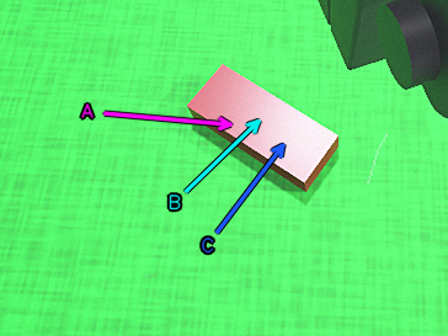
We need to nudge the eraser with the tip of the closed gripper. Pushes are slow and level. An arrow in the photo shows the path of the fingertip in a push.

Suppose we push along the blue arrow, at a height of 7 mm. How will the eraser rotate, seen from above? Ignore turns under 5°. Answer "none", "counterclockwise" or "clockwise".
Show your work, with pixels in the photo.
The push goes from [217, 231] to [282, 145].
In the photo, it goes mostly up.
The center of mass is at [263, 126].
The push's line passes right of the center of mass.
Pushing up, right of the center of mass, turns it counterclockwise.
Answer: counterclockwise
